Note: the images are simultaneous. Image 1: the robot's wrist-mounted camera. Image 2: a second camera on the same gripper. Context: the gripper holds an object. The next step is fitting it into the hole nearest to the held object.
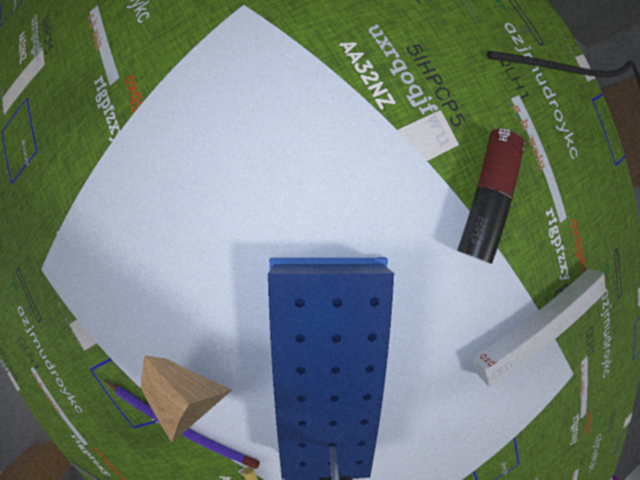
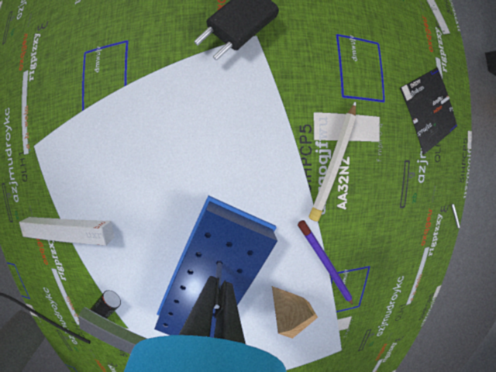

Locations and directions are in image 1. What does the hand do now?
It's lined up and straight, so push it straight in.
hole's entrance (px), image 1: (332, 445)
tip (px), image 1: (332, 448)
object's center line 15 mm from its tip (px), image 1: (334, 467)
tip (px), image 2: (219, 264)
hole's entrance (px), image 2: (219, 263)
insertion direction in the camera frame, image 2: [-0.05, -0.22, 0.97]
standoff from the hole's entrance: 2 mm
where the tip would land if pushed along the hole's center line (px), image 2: (219, 263)
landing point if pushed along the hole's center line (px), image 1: (332, 445)
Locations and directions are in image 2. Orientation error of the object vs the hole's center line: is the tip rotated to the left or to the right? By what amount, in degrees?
0°
